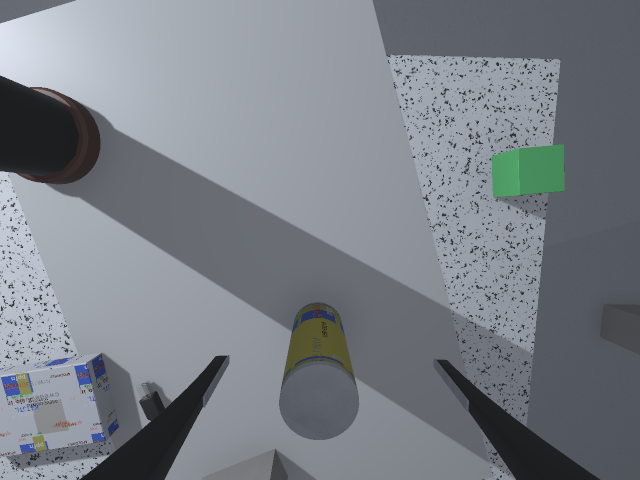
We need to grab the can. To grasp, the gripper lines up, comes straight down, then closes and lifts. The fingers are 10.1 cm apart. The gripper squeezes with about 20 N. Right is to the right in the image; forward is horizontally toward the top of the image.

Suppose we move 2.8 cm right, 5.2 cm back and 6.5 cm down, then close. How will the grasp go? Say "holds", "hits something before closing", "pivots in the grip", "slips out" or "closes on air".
hits something before closing

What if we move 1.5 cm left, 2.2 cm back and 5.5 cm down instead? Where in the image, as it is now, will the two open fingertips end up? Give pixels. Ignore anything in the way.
(231, 350) and (379, 353)

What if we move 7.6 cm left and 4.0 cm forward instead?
(66, 280) and (279, 284)

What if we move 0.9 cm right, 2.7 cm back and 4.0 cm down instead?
(262, 369) and (421, 372)

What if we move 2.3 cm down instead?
(240, 339) and (418, 342)
